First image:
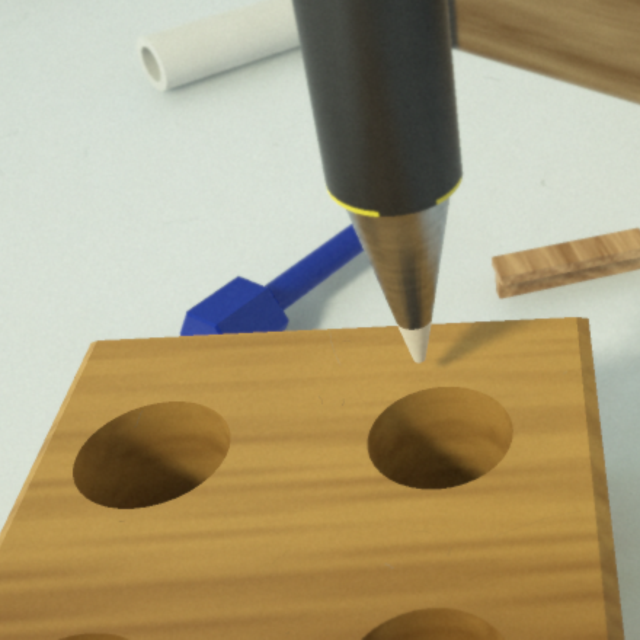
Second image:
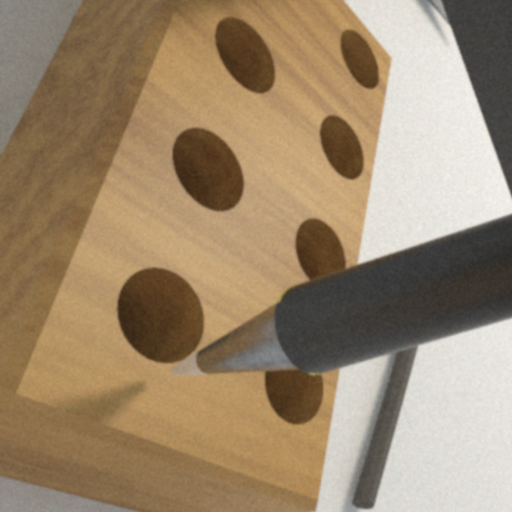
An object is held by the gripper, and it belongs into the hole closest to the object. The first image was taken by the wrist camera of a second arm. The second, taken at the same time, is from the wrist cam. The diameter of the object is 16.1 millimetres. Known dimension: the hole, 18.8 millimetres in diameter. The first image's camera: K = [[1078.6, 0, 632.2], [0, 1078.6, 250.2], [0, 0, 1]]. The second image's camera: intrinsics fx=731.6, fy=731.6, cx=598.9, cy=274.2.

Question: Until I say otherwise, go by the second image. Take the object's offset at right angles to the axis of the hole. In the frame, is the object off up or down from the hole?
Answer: down
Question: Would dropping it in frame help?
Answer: No
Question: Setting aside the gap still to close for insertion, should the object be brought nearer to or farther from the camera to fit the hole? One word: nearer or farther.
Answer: farther
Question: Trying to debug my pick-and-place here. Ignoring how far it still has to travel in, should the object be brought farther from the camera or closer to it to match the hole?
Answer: Farther
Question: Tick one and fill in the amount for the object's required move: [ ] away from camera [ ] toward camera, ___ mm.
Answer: Away from camera, 4.4 mm
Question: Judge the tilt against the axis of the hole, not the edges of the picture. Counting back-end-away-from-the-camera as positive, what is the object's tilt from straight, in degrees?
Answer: 2 degrees
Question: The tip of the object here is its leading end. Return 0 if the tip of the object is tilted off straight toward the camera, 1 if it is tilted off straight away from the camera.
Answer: 0
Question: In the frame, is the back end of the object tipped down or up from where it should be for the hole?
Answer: up
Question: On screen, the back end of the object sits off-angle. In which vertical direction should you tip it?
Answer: Down
